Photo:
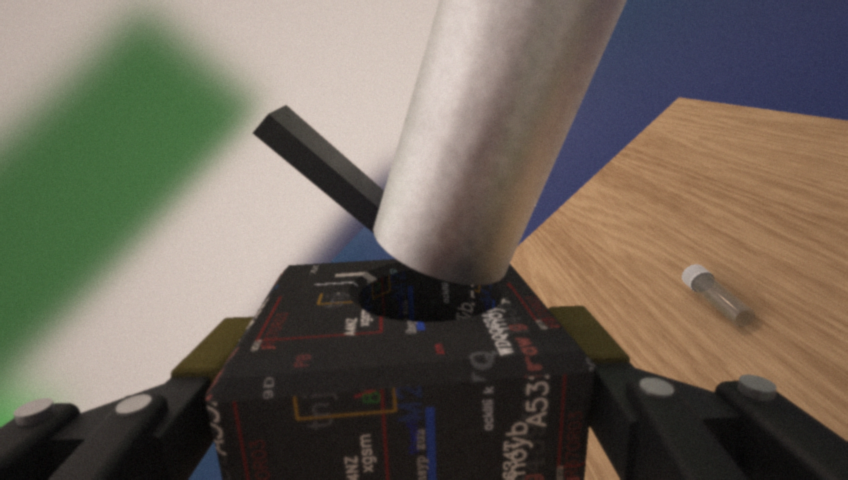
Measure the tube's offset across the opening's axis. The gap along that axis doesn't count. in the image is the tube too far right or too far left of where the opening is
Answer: too far right
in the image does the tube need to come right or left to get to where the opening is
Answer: left
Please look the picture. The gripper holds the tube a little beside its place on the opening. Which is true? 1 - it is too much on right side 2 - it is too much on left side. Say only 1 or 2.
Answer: 1
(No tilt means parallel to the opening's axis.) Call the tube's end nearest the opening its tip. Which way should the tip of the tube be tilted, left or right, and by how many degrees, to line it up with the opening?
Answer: Right, 19 degrees
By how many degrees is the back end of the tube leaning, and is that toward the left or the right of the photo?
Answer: 19°, toward the right.
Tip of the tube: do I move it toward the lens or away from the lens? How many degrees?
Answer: Toward the lens, 8°
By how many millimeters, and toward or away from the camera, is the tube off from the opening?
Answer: 2.5 mm away from the camera.
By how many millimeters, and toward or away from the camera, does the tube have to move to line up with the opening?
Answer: 2.5 mm toward the camera.
